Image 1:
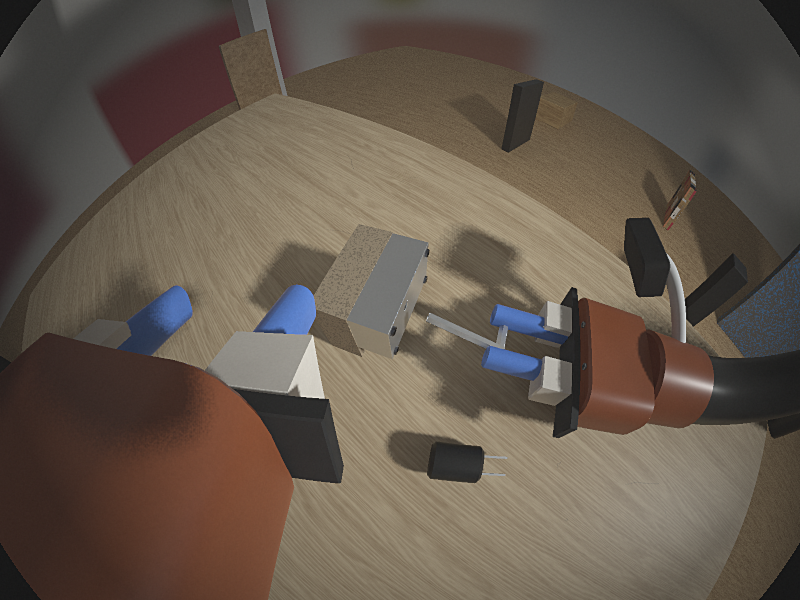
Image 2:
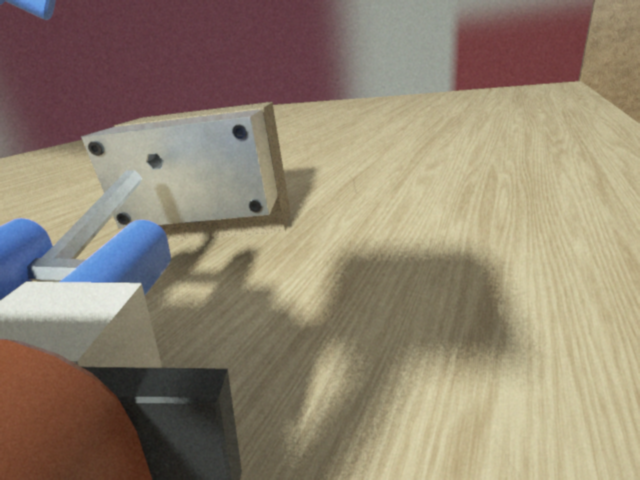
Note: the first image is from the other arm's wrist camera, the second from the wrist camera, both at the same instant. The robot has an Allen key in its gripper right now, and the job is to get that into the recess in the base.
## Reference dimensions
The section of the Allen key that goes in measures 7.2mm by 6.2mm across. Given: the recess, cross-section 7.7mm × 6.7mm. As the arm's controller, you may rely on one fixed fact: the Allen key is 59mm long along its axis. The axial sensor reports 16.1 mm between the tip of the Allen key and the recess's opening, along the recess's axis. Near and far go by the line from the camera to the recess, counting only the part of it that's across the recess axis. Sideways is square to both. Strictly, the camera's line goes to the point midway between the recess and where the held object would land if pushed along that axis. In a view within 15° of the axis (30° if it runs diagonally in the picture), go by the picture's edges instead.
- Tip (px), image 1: (427, 316)
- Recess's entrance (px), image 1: (406, 305)
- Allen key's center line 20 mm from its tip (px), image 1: (454, 329)
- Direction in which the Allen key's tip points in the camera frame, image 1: [-0.91, -0.42, 0.03]
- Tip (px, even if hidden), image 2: (133, 176)
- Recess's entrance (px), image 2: (154, 161)
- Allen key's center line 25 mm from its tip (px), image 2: (102, 211)
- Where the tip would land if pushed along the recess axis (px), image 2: (151, 166)
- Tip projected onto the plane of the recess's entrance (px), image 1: (405, 309)

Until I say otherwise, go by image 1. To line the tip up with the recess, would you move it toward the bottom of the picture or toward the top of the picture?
Up

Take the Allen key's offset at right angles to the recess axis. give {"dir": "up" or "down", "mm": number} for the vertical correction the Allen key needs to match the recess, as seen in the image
{"dir": "up", "mm": 2.8}

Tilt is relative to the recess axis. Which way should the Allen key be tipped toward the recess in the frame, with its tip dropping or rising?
dropping

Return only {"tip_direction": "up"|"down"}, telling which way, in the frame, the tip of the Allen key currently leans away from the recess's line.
{"tip_direction": "up"}

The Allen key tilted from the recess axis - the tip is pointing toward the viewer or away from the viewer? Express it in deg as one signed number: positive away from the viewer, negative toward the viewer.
-10

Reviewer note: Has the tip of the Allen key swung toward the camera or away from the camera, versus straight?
The tip has swung 10° toward the camera.

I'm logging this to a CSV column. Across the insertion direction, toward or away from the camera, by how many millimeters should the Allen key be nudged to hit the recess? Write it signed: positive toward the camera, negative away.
0.9

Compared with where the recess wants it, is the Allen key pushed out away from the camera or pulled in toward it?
Pushed out
